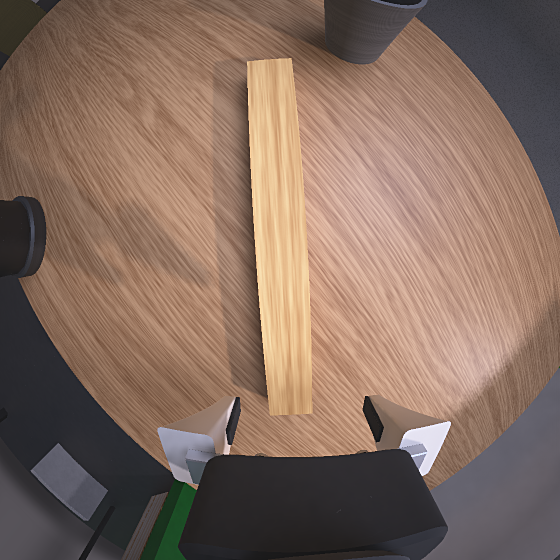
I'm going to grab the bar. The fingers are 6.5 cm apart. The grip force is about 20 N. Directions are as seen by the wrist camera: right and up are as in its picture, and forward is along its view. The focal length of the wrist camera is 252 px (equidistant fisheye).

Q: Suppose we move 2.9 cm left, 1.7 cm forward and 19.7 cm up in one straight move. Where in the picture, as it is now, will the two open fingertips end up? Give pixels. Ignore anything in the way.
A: (209, 89) and (303, 85)

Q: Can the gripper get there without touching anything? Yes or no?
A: Yes
